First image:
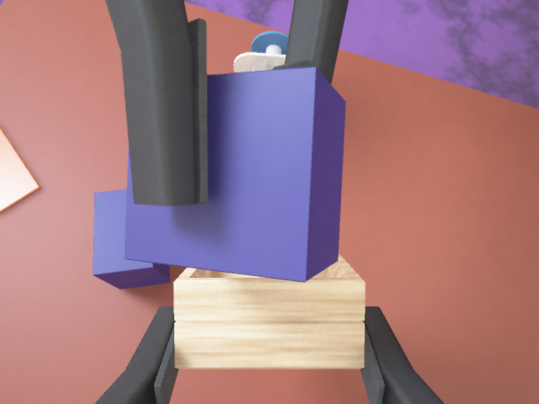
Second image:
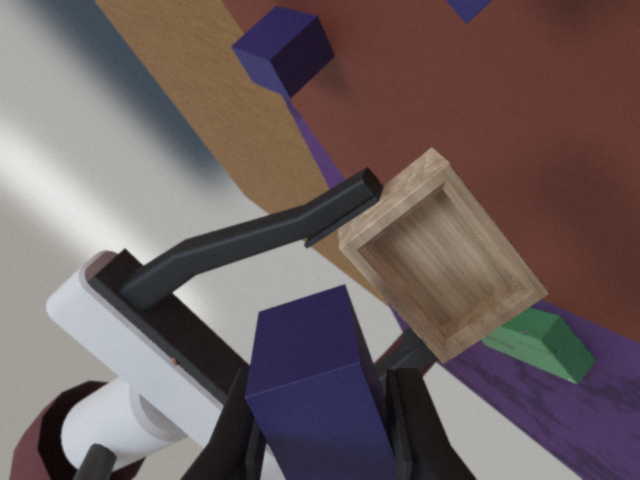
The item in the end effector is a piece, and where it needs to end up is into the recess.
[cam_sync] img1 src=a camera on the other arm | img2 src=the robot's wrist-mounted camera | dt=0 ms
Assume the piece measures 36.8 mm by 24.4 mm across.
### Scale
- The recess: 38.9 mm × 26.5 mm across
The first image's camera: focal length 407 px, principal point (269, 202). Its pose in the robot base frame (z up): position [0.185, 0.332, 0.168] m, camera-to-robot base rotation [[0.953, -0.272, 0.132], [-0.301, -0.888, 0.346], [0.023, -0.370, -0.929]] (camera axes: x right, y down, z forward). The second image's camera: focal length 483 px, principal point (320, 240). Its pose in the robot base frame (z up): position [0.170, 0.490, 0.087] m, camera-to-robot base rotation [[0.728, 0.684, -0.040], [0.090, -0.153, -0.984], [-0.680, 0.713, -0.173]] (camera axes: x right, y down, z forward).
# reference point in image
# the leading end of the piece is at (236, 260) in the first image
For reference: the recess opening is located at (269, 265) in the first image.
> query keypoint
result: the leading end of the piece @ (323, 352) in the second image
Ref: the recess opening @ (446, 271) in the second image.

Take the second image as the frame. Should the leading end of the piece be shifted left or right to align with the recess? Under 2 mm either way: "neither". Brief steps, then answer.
Leading end at (323, 352), recess at (446, 271)
Gap along the axis ≈ 9.6 mm
Pushed straight in, it lands at (323, 334)
Its miss has a component of 133.0 px left
Scale that way ≈ 3.47 px/mm
Offset = 133.0 / 3.47 = 38.3 mm
So: right
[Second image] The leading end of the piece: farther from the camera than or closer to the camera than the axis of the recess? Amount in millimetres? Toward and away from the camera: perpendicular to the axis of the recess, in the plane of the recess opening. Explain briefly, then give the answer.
The second image: leading end at (323, 352), recess at (446, 271)
The first image: leading end at (236, 260), recess at (269, 265)
Let g be the gap along the axis, d the offset away from the second image's camera, and s the offset to the right in the second image
s ≈ -38.3 mm
In the second image it looks 4.6 mm out along the axis: 0.46 g + 0.85 d + 0.26 s = 4.6
In the first image it looks 0.9 mm out along the axis: 0.98 g - 0.1 d + 0.19 s = 0.9
Solving: g = 9.6 mm, d = 12.0 mm
So: farther, 12.0 mm
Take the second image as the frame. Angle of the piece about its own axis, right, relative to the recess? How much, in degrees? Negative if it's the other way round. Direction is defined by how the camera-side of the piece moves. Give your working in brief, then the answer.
Across its leading end, its midline runs from (282, 365) to (365, 339)
Matched to the recess, that would run from (291, 377) to (357, 327)
So it's rolled about 22° right
So: +22
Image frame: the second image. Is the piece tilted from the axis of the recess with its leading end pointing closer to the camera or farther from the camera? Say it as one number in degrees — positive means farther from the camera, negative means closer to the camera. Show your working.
Leading end at (323, 352)
30 mm back along its center line: (329, 430)
If it were straight, that would be at (322, 429)
The difference has a component of 2.6 px farther from the camera
At about 3.67 px/mm, that's 2.6 / 3.67 = 0.7 mm
Its tail end leans asin(0.7 / 30) = 1° that way, so its leading end points closer to the camera
So: -1
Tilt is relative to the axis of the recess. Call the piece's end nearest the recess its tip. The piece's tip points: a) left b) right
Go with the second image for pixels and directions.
a
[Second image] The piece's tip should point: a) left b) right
b
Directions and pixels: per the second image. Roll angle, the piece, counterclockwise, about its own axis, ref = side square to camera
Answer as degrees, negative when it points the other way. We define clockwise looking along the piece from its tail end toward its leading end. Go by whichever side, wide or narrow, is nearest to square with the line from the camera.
+15
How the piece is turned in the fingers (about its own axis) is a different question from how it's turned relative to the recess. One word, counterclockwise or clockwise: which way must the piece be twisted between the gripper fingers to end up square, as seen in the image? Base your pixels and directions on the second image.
clockwise
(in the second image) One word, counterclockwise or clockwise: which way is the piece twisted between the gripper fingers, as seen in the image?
counterclockwise
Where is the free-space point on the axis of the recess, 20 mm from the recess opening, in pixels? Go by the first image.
(269, 199)
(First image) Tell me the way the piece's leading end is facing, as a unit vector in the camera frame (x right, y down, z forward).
[-0.05, 1.00, 0.02]
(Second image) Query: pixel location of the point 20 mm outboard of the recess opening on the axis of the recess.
(465, 305)
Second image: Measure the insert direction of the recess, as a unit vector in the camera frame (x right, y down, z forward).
[0.02, -0.35, 0.94]
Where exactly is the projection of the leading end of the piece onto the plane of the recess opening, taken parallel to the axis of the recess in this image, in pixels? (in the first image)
(237, 306)
